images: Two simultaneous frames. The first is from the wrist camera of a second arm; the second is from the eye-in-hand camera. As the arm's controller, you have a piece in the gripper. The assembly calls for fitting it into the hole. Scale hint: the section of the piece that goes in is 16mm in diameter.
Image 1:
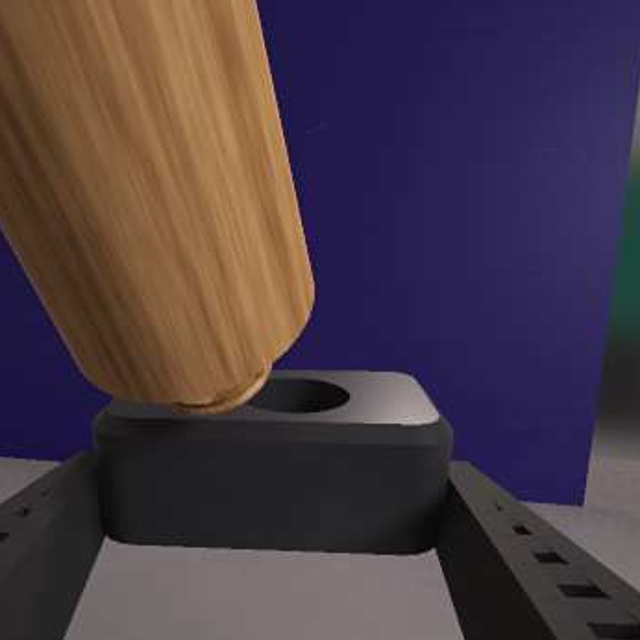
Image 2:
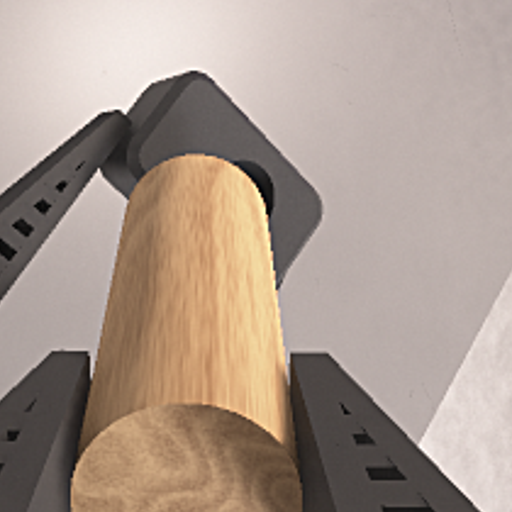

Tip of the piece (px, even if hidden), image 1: [213, 370]
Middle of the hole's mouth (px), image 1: [293, 394]
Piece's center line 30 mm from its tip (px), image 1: [128, 142]
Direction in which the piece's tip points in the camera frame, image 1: [0.22, 0.61, 0.76]
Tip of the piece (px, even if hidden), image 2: [195, 211]
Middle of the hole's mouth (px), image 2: [243, 197]
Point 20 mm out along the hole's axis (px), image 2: [295, 197]
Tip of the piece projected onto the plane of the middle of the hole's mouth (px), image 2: [180, 210]
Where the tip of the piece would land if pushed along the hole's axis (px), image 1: [214, 422]

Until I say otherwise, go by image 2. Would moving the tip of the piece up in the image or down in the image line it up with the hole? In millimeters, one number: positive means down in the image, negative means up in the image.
-3.0

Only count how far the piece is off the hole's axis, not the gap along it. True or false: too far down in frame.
True

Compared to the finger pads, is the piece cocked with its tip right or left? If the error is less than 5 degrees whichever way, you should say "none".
none

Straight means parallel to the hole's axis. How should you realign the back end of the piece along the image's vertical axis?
Tilt it up

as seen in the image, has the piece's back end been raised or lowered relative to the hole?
it's been lowered.

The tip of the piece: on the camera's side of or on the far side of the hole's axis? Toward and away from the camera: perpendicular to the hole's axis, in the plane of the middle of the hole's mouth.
Camera's side

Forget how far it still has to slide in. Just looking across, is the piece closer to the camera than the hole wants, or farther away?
closer

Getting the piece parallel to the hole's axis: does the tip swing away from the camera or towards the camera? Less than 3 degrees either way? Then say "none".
Towards

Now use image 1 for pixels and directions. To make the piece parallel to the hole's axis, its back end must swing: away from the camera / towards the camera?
Away

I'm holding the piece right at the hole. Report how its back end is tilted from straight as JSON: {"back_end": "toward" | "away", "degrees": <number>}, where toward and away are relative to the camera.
{"back_end": "toward", "degrees": 30}

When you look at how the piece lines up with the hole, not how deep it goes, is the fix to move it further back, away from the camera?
Yes

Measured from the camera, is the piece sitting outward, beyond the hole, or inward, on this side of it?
Inward
